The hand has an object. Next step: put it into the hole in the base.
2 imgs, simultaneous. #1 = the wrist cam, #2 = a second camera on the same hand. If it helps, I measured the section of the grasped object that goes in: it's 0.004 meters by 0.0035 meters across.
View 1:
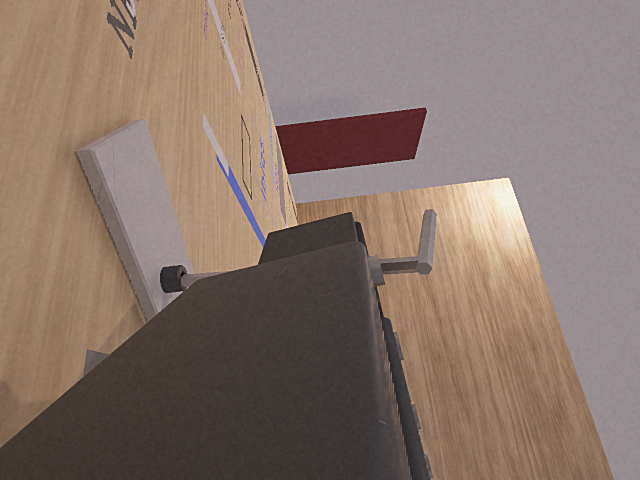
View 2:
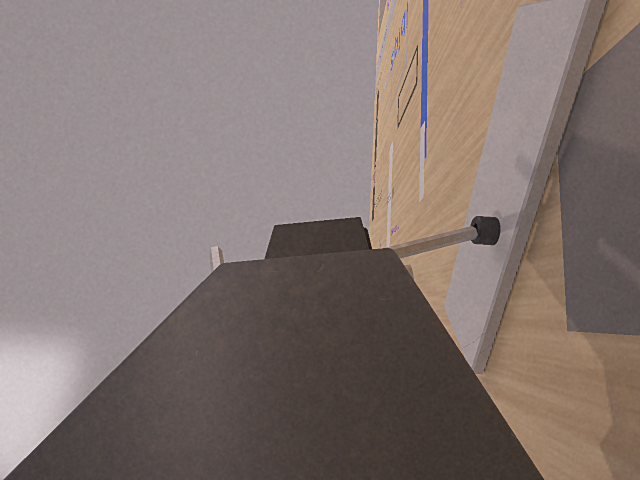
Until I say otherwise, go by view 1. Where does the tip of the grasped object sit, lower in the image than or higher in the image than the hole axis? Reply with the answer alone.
lower
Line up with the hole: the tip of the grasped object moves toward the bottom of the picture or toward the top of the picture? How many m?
0.0010 m up
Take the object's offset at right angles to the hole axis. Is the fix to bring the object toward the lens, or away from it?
Away from the lens, 1.5 mm.
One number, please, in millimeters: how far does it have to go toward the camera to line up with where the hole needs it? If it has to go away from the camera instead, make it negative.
-1.5 mm
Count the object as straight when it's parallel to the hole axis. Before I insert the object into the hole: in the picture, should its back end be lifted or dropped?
Lifted
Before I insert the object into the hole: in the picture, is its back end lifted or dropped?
Dropped
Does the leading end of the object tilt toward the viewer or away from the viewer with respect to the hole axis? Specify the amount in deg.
21° away
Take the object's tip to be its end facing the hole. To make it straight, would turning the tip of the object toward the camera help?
Yes
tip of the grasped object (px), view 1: (184,280)
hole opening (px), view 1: (183,277)
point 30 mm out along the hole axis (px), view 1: (275,267)
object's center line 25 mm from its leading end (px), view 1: (251,276)
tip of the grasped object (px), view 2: (474,232)
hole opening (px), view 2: (474,229)
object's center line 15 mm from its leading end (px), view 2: (429,243)
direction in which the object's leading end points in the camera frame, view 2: [0.95, -0.23, 0.21]
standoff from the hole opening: 0.0007 m
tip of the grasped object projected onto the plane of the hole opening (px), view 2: (476,232)
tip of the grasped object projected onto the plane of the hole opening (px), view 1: (182,281)
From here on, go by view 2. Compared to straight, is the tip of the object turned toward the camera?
No
